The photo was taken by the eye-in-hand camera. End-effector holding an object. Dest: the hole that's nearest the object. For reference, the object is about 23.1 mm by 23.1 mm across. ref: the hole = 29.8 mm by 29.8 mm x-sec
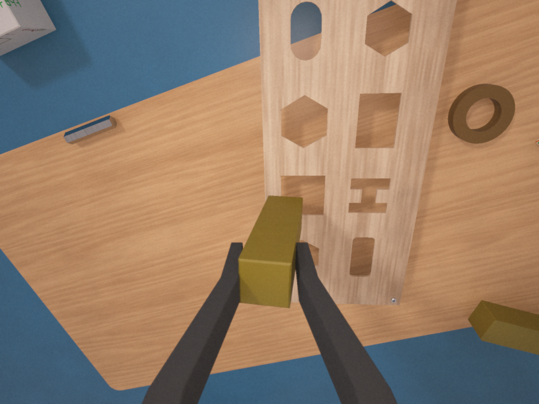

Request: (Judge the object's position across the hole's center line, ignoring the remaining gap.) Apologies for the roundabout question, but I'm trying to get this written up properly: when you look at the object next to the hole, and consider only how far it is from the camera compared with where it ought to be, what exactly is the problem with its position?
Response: It's too far from the camera

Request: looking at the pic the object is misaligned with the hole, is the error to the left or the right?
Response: to the left

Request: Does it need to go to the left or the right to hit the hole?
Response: right

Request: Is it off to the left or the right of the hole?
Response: left

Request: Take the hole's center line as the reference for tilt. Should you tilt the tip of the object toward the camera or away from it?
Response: toward

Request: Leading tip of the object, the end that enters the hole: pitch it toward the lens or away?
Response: Toward the lens

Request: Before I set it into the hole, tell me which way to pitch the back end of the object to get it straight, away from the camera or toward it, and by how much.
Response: Away from the camera by 5°

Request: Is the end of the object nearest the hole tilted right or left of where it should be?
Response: right
